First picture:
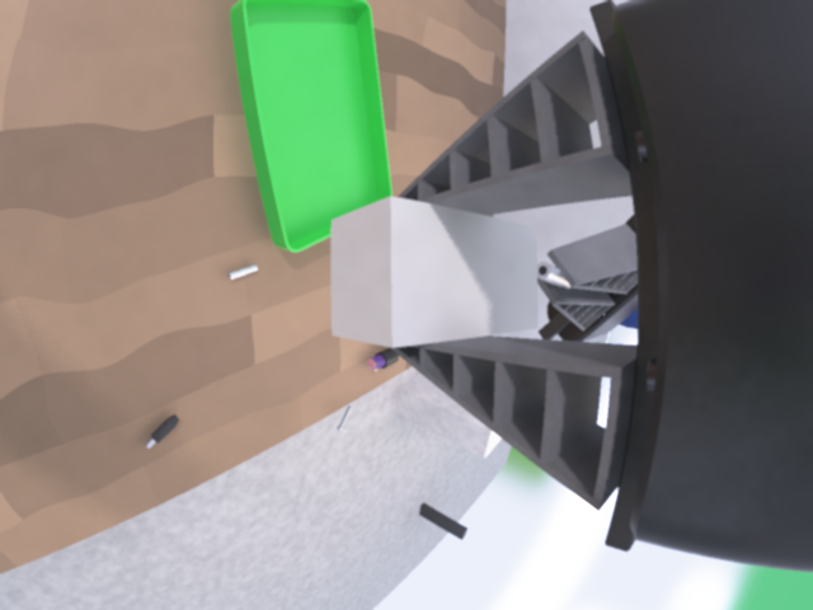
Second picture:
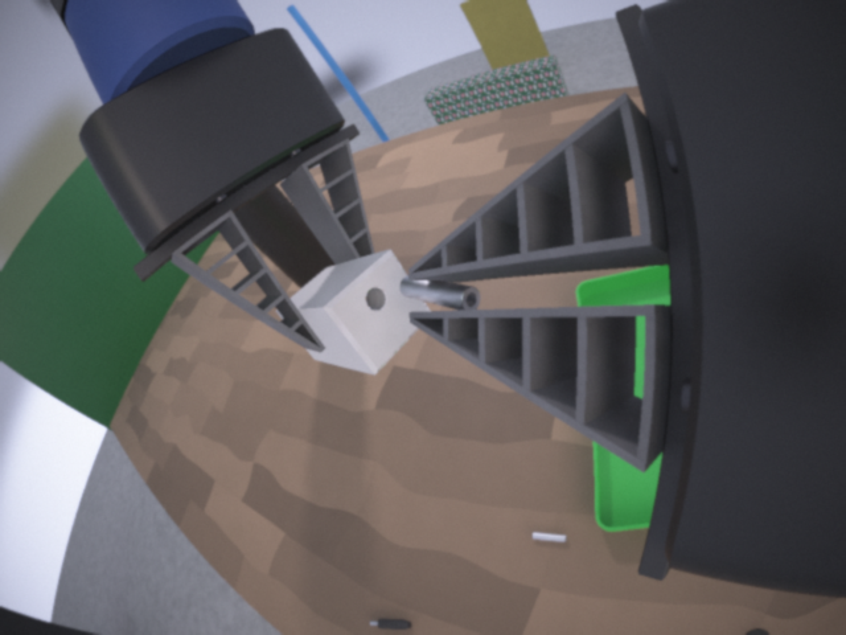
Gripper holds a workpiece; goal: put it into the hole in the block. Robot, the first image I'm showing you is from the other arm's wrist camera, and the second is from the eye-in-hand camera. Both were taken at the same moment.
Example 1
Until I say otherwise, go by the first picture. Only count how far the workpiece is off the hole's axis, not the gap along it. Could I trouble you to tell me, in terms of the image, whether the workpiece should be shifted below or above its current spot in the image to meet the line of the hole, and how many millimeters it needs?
Below, 3.6 mm

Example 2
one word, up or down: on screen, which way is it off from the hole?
up

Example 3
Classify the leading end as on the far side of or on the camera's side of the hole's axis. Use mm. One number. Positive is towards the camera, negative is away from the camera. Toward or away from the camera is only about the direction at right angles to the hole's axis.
0.8

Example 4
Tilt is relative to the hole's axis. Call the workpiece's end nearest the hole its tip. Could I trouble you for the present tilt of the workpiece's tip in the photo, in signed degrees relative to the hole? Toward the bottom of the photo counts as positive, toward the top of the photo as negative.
-8°

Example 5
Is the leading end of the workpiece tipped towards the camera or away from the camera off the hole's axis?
towards

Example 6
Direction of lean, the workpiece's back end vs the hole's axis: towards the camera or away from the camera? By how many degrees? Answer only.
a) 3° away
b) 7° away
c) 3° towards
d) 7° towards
b
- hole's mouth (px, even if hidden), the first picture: (516, 278)
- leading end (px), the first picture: (542, 270)
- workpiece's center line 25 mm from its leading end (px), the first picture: (564, 280)
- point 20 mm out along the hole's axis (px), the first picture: (545, 280)
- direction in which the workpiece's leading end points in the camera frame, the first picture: [-0.71, -0.11, -0.70]
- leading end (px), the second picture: (408, 286)
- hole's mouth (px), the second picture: (376, 298)
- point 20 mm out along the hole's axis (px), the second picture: (411, 295)
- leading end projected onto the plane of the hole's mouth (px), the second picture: (381, 289)
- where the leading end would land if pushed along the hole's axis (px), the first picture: (519, 268)
